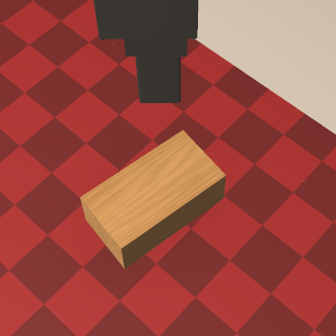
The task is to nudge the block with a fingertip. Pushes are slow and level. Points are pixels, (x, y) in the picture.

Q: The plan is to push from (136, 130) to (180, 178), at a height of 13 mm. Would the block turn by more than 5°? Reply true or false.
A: true
